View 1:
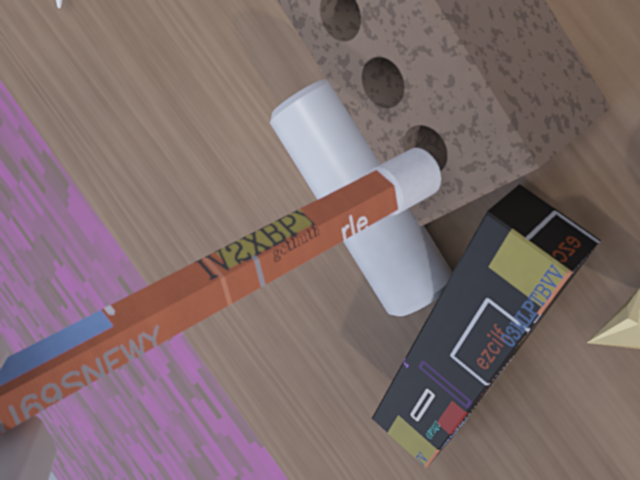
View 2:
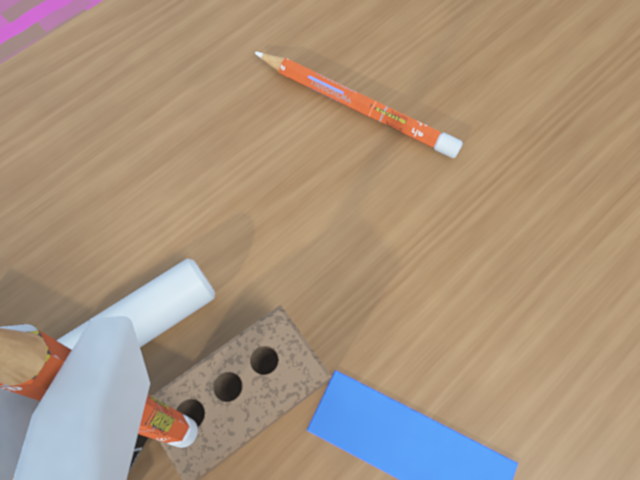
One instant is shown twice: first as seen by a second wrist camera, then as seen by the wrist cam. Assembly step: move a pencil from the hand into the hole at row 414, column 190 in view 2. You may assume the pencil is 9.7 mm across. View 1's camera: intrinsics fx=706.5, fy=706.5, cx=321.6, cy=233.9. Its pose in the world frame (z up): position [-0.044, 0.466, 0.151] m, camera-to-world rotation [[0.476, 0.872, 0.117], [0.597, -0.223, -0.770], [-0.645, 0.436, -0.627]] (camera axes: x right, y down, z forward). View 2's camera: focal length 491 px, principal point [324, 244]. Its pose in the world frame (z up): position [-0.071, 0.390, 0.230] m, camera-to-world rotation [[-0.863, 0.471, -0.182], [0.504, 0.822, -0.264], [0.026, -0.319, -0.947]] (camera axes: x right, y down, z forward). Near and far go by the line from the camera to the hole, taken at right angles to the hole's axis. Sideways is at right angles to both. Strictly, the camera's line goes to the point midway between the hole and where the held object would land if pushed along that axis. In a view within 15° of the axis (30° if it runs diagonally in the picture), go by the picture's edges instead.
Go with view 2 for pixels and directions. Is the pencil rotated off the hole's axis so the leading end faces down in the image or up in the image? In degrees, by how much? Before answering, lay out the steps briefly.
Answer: Leading end at [184, 432]
50 mm back along its center line: [137, 411]
If it were straight, that would be at [135, 441]
The difference has a component of 30.0 px up in the image
At about 4.2 px/mm, that's 30.0 / 4.2 = 7.1 mm
Its rear end leans asin(7.1 / 50) = 8° that way, so its leading end points down in the image
=> Down, 8 degrees
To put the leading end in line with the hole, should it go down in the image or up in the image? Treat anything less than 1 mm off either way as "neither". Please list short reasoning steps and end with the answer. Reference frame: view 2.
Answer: Leading end at [184, 432], hole at [190, 414]
Gap along the axis ≈ 9.0 mm
Pushed straight in, it lands at [190, 431]
Its miss has a component of 17.3 px down in the image
Scale that way ≈ 2.9 px/mm
Offset = 17.3 / 2.9 = 6.0 mm
=> Up
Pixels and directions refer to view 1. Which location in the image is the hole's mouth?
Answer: [424, 150]
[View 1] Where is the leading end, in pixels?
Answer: [425, 169]
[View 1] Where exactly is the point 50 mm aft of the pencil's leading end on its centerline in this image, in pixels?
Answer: [213, 283]
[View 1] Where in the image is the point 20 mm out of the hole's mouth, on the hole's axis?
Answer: [366, 188]
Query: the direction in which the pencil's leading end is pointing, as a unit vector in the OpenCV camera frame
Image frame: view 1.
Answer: [0.75, -0.41, 0.53]
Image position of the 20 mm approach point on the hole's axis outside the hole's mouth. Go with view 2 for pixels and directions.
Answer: [176, 414]
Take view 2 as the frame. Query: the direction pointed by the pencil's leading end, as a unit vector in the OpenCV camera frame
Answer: [-0.01, 0.45, 0.89]
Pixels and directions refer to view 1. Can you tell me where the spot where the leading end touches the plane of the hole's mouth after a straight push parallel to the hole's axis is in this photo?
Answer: [449, 153]
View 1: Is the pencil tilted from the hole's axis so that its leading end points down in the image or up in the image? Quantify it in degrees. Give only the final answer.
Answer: Down, 5 degrees
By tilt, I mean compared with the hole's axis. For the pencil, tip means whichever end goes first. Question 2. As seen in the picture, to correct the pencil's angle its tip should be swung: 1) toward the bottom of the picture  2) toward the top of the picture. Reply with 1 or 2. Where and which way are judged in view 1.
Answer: 2
